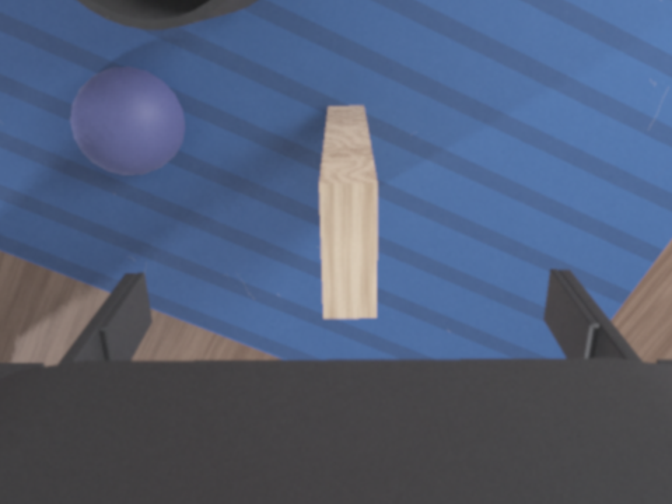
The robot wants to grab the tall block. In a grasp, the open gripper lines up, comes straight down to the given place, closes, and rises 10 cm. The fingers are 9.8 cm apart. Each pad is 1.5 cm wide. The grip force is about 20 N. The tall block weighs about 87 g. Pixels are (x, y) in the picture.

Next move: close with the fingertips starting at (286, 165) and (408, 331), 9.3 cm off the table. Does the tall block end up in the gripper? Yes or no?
No
